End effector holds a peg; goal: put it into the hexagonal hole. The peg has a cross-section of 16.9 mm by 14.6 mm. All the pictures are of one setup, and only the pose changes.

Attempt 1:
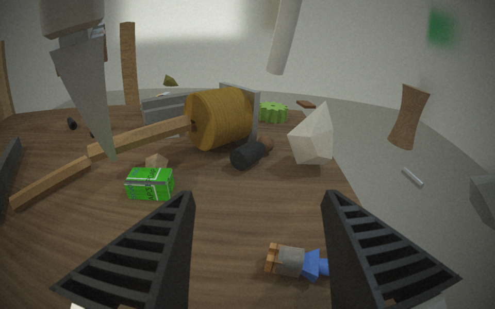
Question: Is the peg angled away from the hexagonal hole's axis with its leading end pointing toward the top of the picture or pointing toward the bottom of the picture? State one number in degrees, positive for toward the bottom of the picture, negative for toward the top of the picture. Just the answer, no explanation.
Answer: -0.9
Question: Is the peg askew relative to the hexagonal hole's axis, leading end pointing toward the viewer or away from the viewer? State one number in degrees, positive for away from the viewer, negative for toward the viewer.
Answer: -7.6
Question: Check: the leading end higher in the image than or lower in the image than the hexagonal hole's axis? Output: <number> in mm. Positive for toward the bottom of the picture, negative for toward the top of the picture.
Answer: -6
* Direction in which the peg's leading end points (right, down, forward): [0.81, -0.31, 0.49]

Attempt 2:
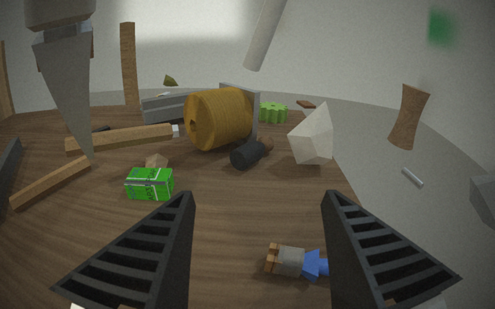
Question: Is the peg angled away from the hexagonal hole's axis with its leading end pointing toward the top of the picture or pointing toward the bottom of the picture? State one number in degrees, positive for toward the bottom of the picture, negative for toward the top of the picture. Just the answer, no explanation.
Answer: +8.0
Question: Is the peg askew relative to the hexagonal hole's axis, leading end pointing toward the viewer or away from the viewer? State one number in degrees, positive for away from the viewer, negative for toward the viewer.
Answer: +1.1
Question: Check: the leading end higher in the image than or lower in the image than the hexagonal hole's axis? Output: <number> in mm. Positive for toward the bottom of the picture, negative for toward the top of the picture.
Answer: -2
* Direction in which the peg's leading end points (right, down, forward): [0.75, -0.17, 0.64]

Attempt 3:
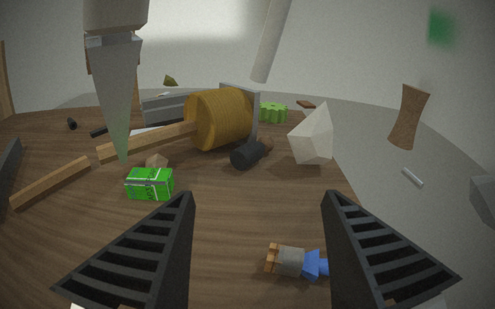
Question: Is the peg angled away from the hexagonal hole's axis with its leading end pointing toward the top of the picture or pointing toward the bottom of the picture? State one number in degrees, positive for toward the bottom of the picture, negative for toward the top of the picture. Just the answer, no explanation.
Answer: 0.0
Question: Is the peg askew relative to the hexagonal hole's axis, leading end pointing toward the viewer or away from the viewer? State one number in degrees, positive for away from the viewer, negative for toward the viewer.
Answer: 0.0
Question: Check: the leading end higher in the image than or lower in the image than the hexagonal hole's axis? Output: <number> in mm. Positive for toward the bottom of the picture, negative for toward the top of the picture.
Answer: 0
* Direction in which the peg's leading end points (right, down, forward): [0.74, -0.30, 0.60]

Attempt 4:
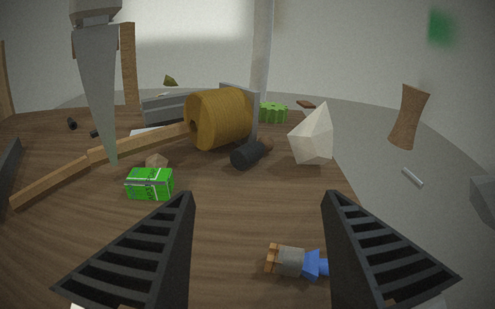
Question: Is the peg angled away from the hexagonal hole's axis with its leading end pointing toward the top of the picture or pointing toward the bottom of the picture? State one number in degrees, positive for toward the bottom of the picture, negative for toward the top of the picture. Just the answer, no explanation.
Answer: 0.0
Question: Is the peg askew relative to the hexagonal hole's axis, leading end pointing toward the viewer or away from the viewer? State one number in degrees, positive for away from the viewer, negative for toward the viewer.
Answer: 0.0
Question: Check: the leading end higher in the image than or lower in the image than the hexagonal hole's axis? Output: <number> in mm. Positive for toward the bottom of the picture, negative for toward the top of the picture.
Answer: 0
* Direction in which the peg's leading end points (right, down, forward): [0.74, -0.30, 0.60]

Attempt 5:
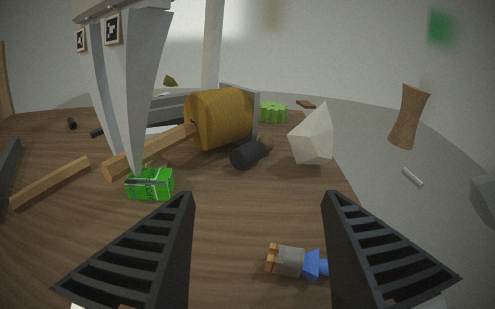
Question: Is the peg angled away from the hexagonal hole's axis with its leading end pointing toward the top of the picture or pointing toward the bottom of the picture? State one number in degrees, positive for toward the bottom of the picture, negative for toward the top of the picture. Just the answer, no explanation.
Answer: -7.1
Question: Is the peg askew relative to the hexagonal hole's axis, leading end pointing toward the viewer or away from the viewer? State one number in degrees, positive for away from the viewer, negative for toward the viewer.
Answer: +20.2
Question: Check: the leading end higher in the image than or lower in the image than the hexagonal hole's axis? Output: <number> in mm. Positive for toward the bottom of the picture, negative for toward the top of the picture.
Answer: +1
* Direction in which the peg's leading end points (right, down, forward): [0.44, -0.40, 0.81]

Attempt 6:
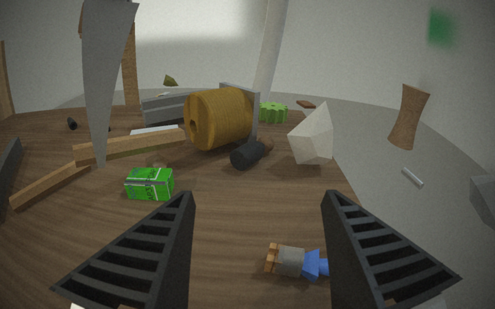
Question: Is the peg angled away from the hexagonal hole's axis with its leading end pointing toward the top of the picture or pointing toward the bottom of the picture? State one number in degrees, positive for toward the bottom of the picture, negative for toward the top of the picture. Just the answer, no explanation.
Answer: +6.3
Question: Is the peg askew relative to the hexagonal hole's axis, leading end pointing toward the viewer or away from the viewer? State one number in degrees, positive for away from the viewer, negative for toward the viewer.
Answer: +8.4
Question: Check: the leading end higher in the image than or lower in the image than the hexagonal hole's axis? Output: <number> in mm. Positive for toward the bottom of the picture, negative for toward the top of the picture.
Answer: +6
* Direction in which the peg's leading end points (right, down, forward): [0.66, -0.19, 0.73]

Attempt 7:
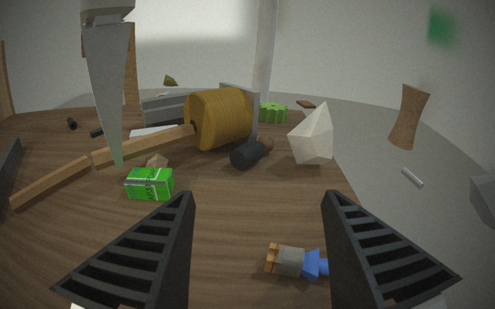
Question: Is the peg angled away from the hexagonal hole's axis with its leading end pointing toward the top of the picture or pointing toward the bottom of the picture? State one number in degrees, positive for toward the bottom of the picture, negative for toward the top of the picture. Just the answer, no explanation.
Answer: 0.0
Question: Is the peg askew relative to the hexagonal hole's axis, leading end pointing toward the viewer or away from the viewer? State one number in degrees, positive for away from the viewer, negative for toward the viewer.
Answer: 0.0
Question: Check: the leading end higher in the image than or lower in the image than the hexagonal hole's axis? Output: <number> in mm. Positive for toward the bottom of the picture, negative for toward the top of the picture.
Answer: +3
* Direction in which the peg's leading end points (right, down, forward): [0.74, -0.30, 0.60]

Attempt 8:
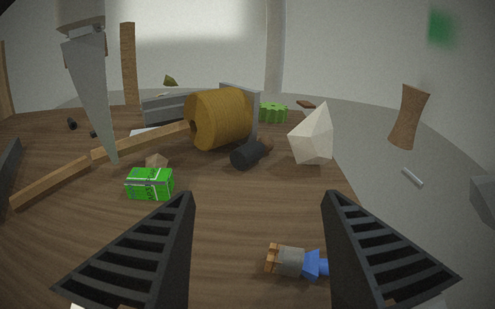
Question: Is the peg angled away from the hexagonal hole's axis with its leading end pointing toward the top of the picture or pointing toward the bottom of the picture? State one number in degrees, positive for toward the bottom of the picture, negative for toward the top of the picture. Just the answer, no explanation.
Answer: -1.3
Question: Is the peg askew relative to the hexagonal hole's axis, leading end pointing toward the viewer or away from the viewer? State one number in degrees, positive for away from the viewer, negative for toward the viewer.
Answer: -7.1
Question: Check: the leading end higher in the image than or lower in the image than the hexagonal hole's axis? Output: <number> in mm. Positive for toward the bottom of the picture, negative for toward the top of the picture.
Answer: -2
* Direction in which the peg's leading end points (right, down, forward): [0.81, -0.32, 0.50]
